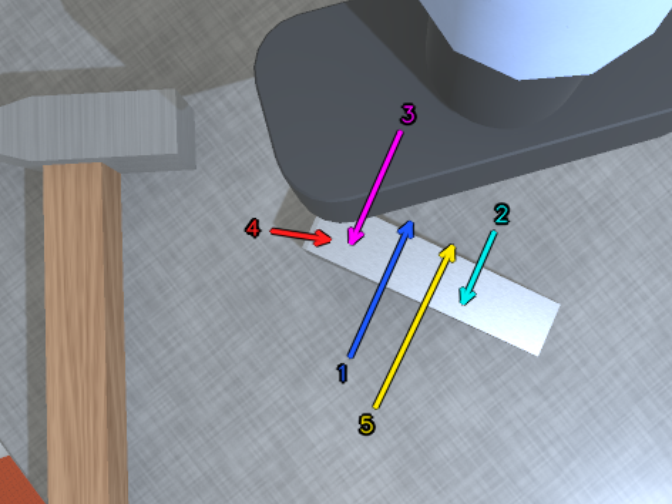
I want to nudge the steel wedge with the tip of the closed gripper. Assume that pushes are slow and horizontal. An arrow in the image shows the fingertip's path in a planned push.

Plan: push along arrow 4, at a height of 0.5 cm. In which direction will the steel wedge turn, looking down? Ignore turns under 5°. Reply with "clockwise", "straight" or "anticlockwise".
straight
